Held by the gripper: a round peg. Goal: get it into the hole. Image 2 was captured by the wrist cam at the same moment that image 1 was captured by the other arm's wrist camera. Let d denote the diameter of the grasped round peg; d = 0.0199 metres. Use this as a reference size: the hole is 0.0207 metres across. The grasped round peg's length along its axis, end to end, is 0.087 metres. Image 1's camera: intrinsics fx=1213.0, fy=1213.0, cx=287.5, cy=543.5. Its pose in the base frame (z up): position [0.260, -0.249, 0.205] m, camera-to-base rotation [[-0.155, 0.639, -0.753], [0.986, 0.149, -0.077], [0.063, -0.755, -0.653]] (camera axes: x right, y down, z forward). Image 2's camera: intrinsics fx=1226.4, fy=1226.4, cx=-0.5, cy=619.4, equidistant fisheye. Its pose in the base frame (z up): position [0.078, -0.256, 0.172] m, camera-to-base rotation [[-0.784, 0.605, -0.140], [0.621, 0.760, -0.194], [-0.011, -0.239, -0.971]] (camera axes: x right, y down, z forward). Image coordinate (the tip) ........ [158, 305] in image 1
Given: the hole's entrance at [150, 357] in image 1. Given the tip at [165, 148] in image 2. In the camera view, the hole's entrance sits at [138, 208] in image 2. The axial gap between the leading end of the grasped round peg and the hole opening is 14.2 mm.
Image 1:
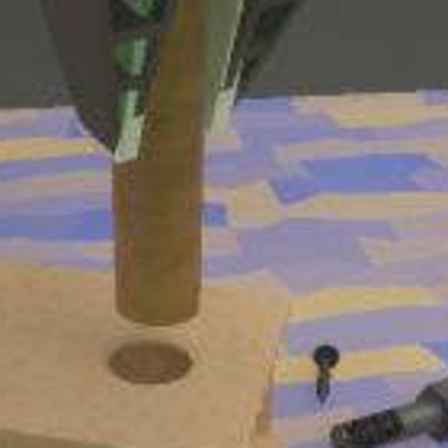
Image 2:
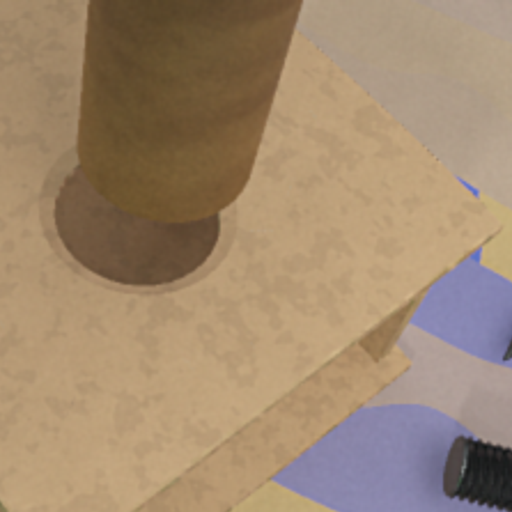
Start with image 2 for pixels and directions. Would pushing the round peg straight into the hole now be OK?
No. Move the round peg 1.9 mm left and 0.7 mm to the far side. Then guide it straight in.
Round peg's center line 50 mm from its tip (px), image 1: [157, 92]
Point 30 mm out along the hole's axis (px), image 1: [148, 243]
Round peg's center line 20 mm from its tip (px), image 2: [187, 34]
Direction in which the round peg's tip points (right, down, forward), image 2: [0.01, 0.24, 0.97]
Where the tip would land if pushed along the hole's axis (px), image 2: [153, 215]
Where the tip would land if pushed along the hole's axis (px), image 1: [158, 356]
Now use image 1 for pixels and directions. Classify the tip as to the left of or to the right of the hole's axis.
Right
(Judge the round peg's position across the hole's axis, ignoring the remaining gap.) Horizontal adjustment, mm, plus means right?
-2.0 mm
